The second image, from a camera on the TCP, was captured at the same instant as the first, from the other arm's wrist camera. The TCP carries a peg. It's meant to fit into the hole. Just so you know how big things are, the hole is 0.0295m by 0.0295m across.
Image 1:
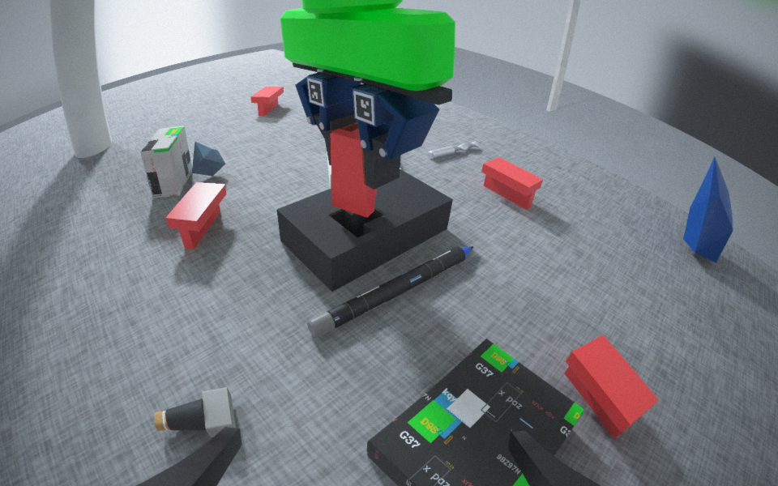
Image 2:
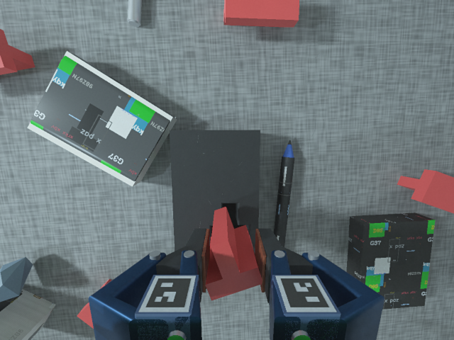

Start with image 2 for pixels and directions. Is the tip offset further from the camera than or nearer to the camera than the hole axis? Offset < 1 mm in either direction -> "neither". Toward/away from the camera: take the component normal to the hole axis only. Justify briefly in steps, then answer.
Image 2: tip at [226, 225], hole at [230, 222]
Image 1: tip at [360, 202], hole at [361, 217]
Let g be the gap along the axis, d the offset away from image 2's camera, and s the offset to the right in image 2
s ≈ -3.2 mm
In image 2 it looks 1.4 mm out along the axis: 0.39 g + 0.92 d + 0.02 s = 1.4
In image 1 it looks 9.9 mm out along the axis: 0.82 g - 0.43 d - 0.37 s = 9.9
Solving: g = 9.4 mm, d = -2.4 mm
Final answer: Nearer
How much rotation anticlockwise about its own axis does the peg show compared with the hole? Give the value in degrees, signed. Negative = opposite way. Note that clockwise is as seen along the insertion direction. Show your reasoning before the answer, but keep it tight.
Across its tip, its midline runs from [208, 231] to [244, 219]
Matched to the hole, that would run from [207, 225] to [244, 225]
So it's rolled about 19° anticlockwise
Final answer: 19
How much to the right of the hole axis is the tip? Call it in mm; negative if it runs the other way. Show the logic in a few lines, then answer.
Tip at [226, 225], hole at [230, 222]
Gap along the axis ≈ 9.3 mm
Pushed straight in, it lands at [225, 220]
Its miss has a component of 4.3 px to the left
Scale that way ≈ 1.33 px/mm
Offset = 4.3 / 1.33 = 3.2 mm
Final answer: -3.2
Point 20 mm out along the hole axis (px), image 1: [362, 191]
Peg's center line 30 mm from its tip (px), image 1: [360, 160]
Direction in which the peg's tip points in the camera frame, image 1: [-0.05, 0.80, 0.60]
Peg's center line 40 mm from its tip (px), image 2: [227, 257]
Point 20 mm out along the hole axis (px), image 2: [232, 234]
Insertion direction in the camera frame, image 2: [-0.06, -0.14, 0.99]
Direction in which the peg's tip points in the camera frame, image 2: [-0.02, -0.14, 0.99]
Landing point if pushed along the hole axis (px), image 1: [359, 214]
